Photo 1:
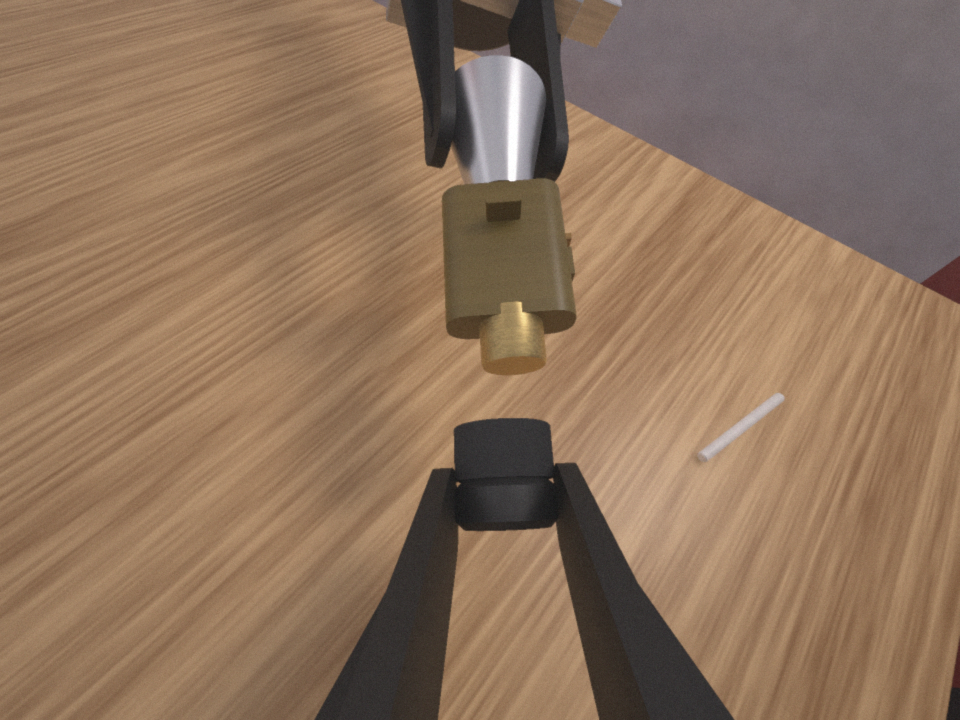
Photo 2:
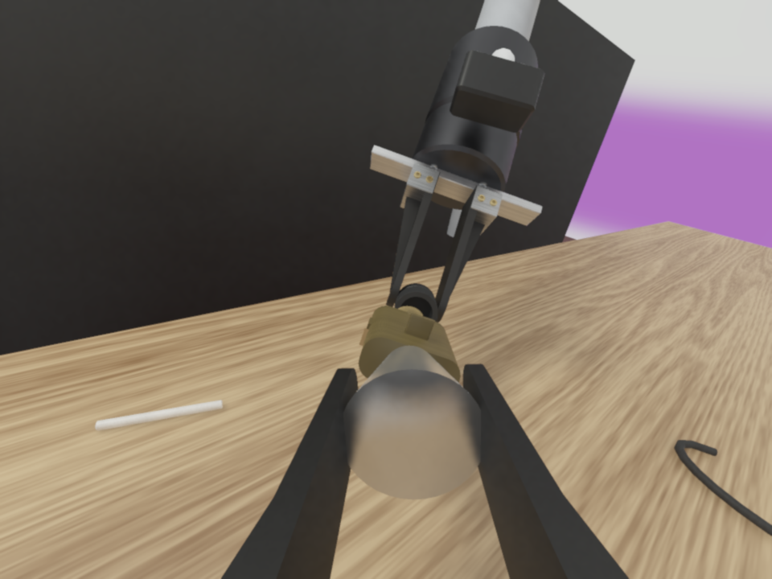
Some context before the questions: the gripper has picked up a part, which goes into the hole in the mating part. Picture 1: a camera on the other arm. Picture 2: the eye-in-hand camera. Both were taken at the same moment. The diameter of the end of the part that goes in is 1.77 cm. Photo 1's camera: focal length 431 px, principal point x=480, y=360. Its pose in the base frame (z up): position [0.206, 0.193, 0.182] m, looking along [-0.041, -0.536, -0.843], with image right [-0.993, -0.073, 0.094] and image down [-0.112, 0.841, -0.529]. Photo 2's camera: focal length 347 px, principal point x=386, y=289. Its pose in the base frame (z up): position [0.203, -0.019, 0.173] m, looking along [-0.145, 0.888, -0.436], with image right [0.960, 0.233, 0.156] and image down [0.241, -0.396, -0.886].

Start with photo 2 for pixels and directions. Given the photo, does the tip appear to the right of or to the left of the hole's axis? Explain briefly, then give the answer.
Tip at x=407, y=322, hole at x=415, y=312
Gap along the axis ≈ 16.6 mm
Pushed straight in, it lands at x=407, y=313
Its miss has a component of 8.6 px to the left
Scale that way ≈ 1.82 px/mm
Offset = 8.6 / 1.82 = 4.7 mm
Answer: Left
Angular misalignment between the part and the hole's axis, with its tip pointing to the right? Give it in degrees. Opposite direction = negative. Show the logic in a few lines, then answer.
Tip at x=407, y=322
50 mm back along its center line: x=409, y=365
If it were straight, that would be at x=406, y=365
The difference has a component of 2.6 px to the right
At about 2.76 px/mm, that's 2.6 / 2.76 = 0.9 mm
Its tail end leans asin(0.9 / 50) = 1° that way, so its tip points to the left
Answer: -1
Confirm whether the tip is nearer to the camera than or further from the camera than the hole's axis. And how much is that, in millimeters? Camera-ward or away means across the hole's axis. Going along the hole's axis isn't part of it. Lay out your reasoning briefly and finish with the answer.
Photo 2: tip at x=407, y=322, hole at x=415, y=312
Photo 1: tip at x=514, y=366, hole at x=501, y=427
Let g be the gap along the axis, d the offset away from photo 2's camera, and s the offset to the right in photo 2
s ≈ -4.7 mm
In photo 2 it looks 4.6 mm out along the axis: 0.28 g + 0.96 d + 0.04 s = 4.6
In photo 1 it looks 16.0 mm out along the axis: 0.99 g - 0.16 d + 0.06 s = 16.0
Solving: g = 16.5 mm, d = 0.2 mm
Answer: Further, 0.2 mm
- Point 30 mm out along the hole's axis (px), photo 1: x=495, y=318
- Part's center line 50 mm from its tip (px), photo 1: x=501, y=211
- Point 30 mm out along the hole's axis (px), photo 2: x=417, y=331
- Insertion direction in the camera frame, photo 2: [0.07, -0.22, 0.97]
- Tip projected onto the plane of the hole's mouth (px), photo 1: x=518, y=427
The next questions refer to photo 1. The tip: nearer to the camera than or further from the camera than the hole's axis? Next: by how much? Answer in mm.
Further, 2.0 mm
